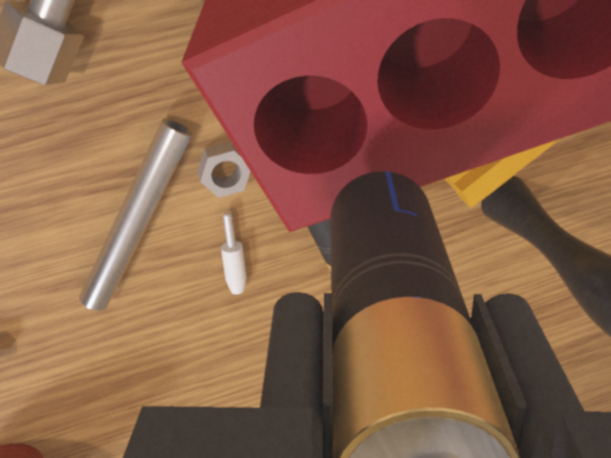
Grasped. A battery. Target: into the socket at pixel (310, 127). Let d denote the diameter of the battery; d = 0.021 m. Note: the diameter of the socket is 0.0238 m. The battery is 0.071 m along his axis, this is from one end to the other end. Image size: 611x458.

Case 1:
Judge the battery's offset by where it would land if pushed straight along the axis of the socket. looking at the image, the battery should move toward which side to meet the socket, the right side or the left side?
the left side

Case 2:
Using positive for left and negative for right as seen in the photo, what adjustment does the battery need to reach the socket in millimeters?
+14 mm

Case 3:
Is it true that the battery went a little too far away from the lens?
Yes

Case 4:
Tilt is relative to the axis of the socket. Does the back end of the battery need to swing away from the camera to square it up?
Yes

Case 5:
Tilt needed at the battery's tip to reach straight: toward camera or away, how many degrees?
Toward, 14°

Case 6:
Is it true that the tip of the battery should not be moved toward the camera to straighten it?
No
